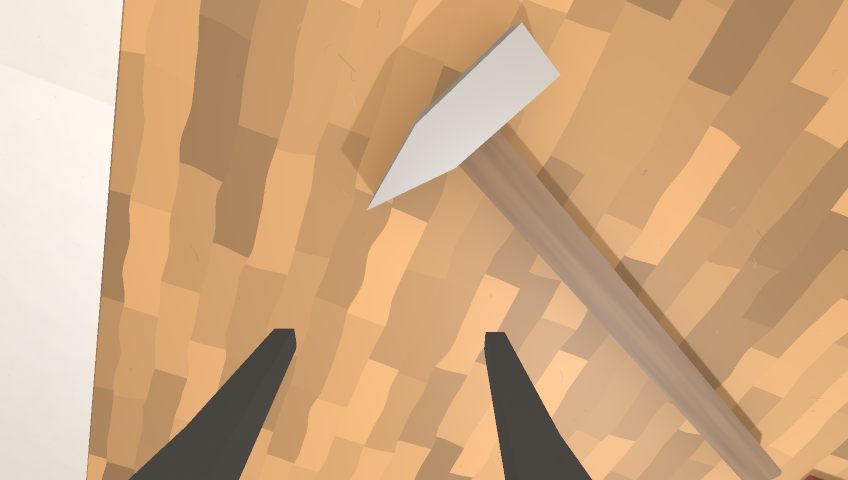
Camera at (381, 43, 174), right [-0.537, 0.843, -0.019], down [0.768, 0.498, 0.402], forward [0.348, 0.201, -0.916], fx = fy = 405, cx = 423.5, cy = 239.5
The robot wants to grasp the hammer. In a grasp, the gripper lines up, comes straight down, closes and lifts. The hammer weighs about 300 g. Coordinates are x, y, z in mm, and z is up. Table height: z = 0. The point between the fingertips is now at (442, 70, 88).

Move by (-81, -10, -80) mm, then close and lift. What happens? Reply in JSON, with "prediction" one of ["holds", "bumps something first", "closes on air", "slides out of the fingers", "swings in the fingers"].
{"prediction": "slides out of the fingers"}
